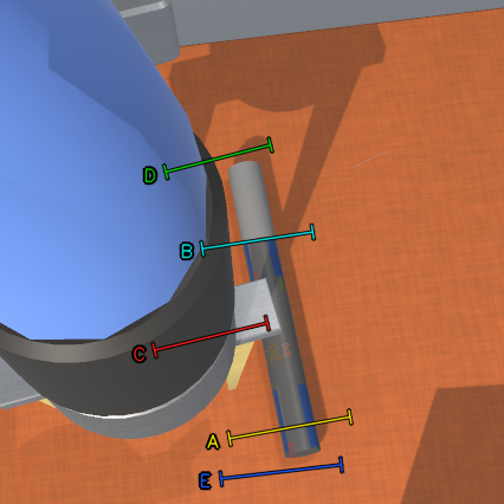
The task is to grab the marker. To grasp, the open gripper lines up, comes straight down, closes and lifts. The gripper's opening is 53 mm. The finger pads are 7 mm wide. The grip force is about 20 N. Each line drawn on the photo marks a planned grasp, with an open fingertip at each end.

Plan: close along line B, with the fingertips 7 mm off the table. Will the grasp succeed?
Yes.
